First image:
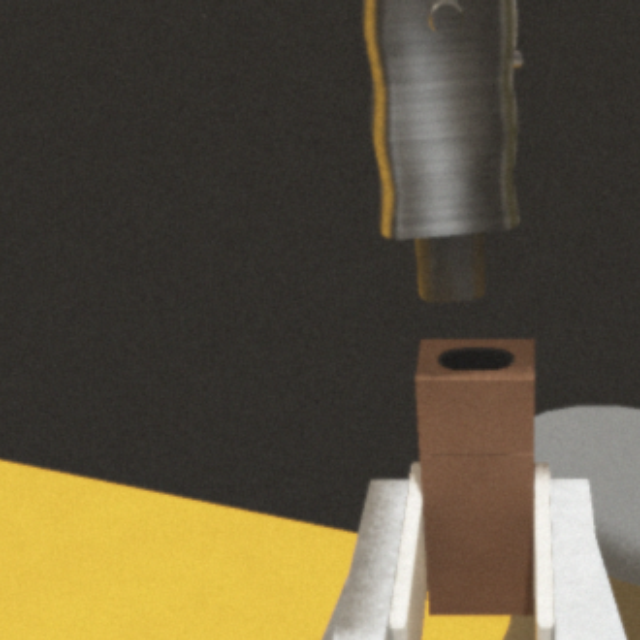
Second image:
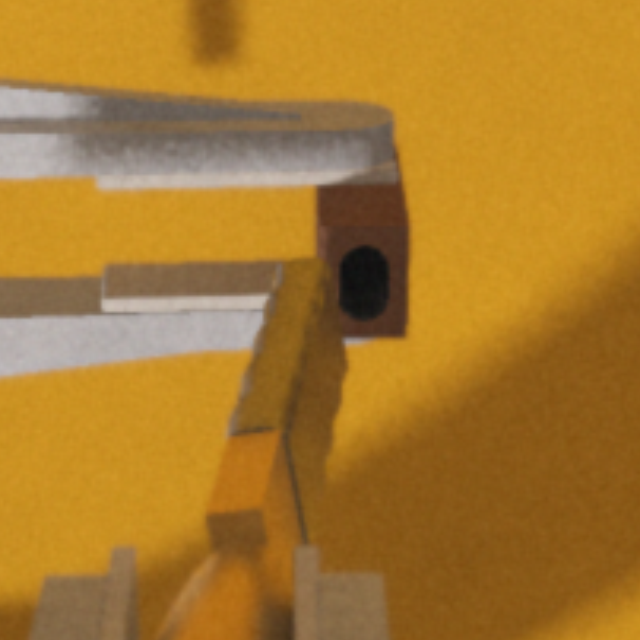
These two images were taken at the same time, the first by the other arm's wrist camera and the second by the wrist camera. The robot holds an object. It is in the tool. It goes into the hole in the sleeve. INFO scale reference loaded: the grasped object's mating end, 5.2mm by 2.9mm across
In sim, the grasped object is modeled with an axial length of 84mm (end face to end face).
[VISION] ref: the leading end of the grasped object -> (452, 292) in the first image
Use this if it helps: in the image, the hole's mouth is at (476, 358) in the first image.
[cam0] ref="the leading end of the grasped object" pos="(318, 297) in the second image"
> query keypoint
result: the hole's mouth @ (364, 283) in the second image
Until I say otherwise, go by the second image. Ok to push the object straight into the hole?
Not yet. Tilt the object's back end 5 deg right, pivoting on its tip. Turn it 10 deg clockwise, as seen from its back end. Shift the object 0.0037 m right and 0.0018 m to the far side. Then guide it straight in.
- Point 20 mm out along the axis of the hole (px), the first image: (469, 114)
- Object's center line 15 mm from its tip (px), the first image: (443, 100)
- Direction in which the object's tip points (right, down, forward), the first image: [0.01, 0.76, 0.66]
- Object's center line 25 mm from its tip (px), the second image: (287, 417)
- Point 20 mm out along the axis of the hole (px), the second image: (372, 372)
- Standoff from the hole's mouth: 0.0076 m
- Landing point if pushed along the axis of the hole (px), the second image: (316, 265)
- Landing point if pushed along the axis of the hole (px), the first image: (456, 381)
